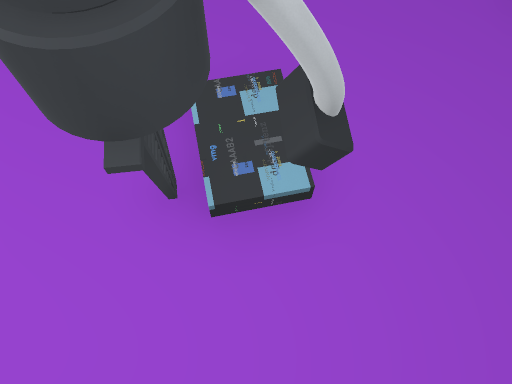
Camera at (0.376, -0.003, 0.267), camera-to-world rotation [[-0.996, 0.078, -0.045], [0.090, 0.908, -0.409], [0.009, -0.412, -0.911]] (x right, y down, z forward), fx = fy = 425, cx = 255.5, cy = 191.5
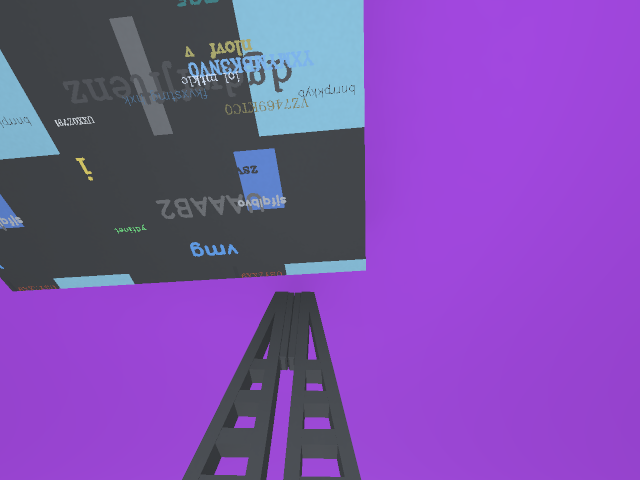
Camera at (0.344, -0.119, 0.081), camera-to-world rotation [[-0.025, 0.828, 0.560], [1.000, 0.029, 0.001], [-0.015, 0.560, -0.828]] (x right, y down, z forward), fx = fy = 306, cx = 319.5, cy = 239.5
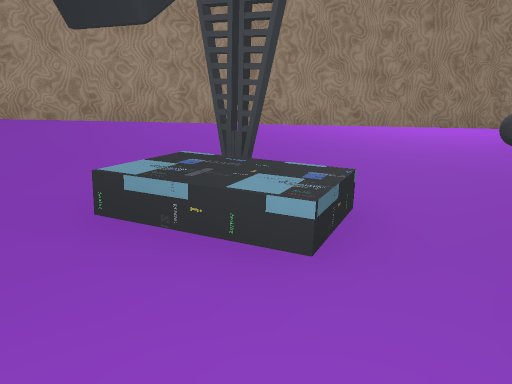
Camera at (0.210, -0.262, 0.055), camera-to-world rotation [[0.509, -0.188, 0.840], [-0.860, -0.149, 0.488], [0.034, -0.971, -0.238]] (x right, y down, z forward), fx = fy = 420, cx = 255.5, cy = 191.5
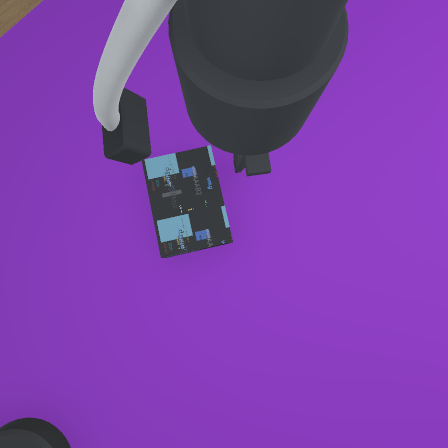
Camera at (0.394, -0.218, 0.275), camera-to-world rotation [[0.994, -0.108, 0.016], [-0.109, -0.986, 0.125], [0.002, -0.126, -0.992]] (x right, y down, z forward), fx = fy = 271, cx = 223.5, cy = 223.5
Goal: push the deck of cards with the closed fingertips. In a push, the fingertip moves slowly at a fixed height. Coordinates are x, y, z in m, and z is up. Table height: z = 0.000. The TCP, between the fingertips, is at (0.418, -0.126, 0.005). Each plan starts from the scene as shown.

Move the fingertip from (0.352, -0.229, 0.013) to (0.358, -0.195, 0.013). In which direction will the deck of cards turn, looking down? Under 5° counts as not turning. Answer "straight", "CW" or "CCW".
straight

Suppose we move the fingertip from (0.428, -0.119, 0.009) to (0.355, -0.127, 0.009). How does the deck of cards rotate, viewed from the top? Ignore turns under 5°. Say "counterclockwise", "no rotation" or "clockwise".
counterclockwise

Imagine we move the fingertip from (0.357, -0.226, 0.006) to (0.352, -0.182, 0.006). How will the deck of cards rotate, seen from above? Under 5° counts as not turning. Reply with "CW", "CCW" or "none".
CW

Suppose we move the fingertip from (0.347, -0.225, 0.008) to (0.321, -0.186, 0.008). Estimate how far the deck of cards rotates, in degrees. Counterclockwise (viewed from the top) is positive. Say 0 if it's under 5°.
-30

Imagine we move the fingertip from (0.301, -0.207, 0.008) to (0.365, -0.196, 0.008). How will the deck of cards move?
It slides, and turns counterclockwise by about 25° (seen from above).

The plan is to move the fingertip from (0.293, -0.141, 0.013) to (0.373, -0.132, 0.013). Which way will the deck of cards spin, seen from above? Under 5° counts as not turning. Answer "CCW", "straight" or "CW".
CW

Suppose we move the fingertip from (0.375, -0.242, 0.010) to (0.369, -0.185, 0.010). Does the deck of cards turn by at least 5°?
No.

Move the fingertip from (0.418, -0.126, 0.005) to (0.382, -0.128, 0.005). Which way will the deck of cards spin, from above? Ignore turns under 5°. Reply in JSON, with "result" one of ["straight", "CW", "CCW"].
{"result": "CCW"}

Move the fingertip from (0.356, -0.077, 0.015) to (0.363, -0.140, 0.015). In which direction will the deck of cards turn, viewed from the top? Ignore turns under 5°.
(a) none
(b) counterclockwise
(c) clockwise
a
